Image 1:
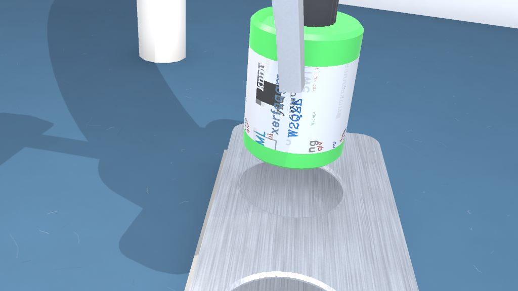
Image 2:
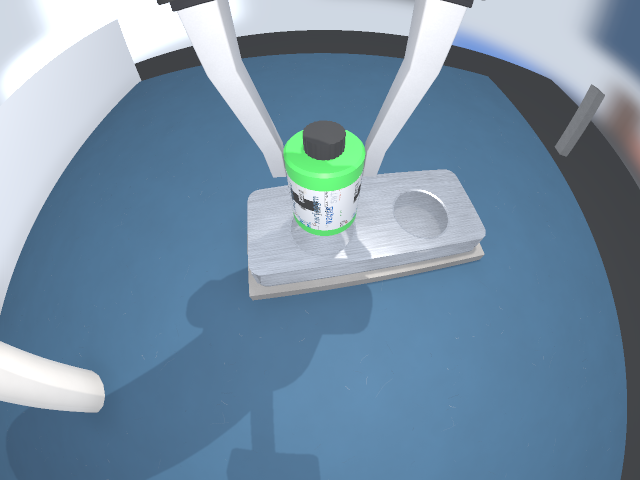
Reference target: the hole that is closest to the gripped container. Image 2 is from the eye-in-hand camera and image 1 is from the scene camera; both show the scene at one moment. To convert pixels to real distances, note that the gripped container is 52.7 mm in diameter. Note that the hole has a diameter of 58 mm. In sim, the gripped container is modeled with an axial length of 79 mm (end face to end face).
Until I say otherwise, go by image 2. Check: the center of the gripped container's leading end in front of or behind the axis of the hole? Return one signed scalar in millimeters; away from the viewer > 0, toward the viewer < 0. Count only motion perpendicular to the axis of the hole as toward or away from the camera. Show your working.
Image 2: leading end at [324, 210], hole at [322, 225]
Image 1: leading end at [292, 144], hole at [291, 183]
Let g be the gap along the axis, d the offset away from image 2's camera, and s the offset to the right in image 2
s ≈ 2.6 mm
In image 2 it looks 13.0 mm out along the axis: 0.55 g + 0.83 d - 0.01 s = 13.0
In image 1 it looks 20.5 mm out along the axis: 0.83 g - 0.06 d - 0.55 s = 20.5
Solving: g = 26.3 mm, d = -1.7 mm
=> -1.7

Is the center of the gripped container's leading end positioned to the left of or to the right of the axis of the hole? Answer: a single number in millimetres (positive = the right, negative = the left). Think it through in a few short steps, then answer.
Leading end at [324, 210], hole at [322, 225]
Gap along the axis ≈ 26.1 mm
Pushed straight in, it lands at [325, 227]
Its miss has a component of 2.8 px to the right
Scale that way ≈ 1.09 px/mm
Offset = 2.8 / 1.09 = 2.6 mm
=> 2.6
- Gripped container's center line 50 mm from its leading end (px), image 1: [303, 54]
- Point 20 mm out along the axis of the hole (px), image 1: [295, 153]
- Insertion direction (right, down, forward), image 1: [-0.07, 0.87, 0.49]
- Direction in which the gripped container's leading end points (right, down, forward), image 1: [-0.07, 0.87, 0.49]
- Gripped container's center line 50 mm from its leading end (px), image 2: [324, 166]
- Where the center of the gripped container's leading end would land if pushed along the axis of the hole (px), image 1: [287, 185]

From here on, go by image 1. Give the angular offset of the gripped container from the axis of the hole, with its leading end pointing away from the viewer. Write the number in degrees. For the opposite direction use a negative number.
0

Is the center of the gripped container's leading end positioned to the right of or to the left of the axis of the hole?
Left

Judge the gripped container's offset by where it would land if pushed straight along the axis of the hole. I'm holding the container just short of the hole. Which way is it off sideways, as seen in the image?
Left.
